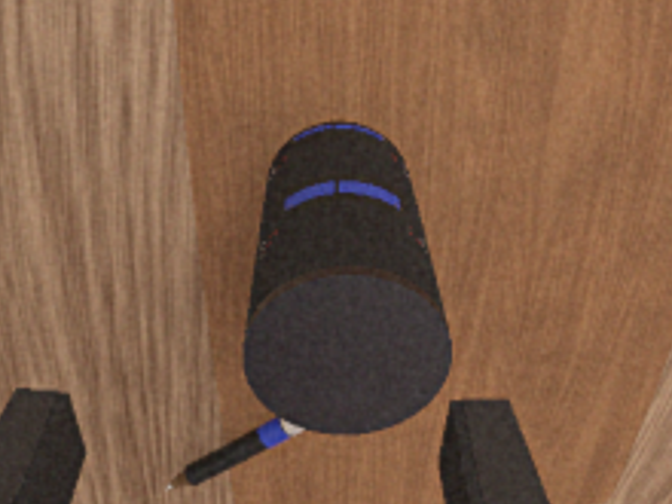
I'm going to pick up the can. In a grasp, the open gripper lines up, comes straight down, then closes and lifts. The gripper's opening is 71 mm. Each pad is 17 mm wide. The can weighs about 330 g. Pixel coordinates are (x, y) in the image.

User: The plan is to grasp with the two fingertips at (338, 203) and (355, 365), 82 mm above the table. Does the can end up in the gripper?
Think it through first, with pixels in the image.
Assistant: Way in: clear.
The fingers overlap it by 40 mm from their tips.
Width at the pads: 65 mm
Once gripped, the pads press on it head-on.
Weight: about 330 g
Center of mass: (342, 258), 1 mm horizontally from the middle of where it's gripped
The pads can hold that.
Answer: Yes.
